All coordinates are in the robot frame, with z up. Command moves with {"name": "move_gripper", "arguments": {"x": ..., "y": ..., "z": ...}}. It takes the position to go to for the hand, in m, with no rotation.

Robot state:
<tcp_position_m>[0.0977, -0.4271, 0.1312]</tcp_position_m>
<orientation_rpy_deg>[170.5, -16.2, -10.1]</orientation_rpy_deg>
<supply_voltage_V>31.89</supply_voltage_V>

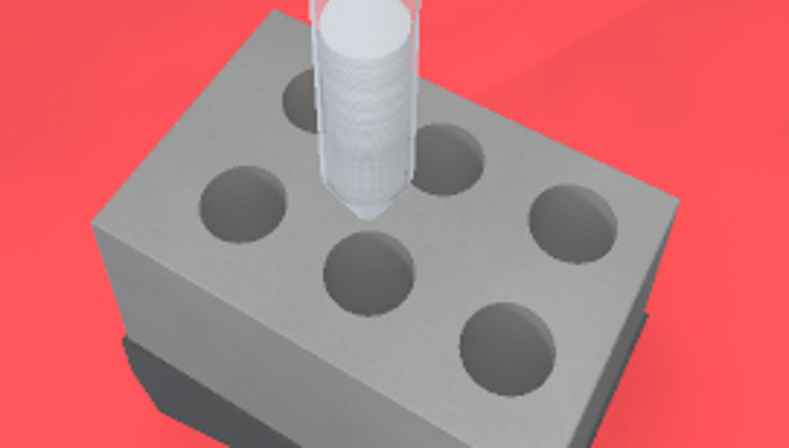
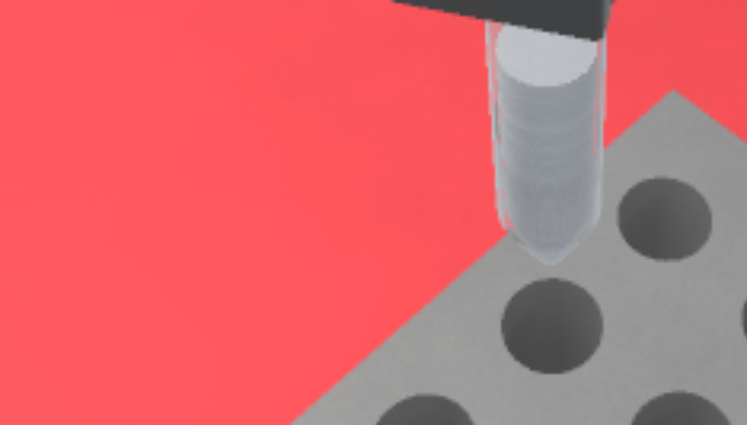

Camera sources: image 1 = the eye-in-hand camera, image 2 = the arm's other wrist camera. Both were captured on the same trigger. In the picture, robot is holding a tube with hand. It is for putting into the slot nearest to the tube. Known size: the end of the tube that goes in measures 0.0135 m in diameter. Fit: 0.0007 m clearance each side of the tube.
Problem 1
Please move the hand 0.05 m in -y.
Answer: {"name": "move_gripper", "arguments": {"x": 0.0977, "y": -0.4771, "z": 0.1312}}
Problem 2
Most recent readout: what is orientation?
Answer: [170.5, -16.2, -10.1]
